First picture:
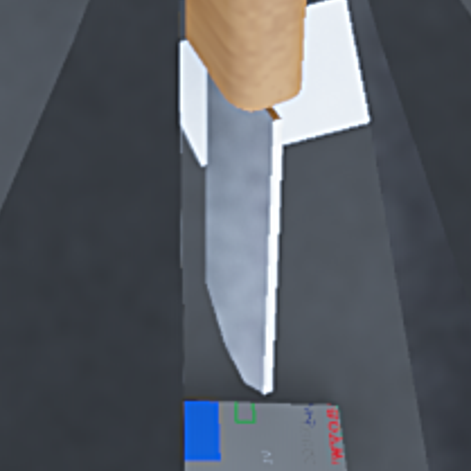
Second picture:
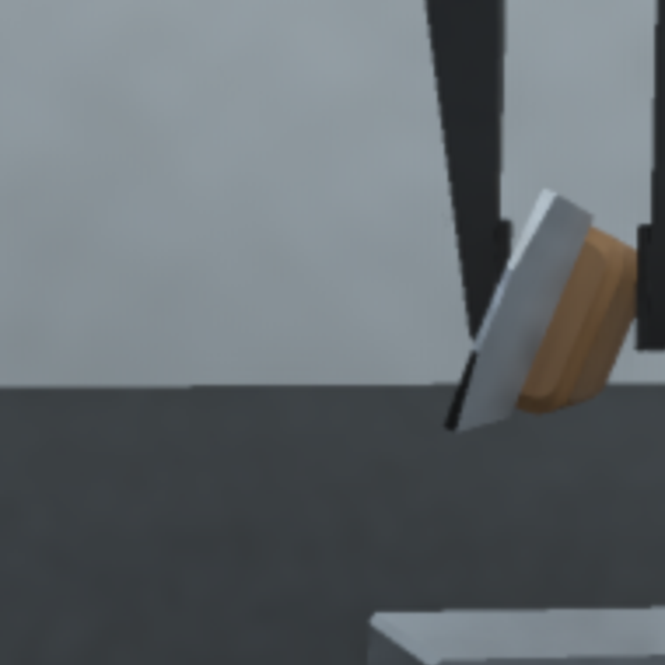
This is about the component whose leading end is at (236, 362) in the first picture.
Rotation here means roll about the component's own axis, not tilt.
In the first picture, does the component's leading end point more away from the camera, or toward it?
away
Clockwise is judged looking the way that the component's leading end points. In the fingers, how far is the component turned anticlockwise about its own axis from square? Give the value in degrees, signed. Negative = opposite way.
21.4
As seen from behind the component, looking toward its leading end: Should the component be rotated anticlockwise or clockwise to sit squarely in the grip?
clockwise
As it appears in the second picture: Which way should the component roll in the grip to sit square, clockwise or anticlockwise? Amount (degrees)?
21.4° anticlockwise
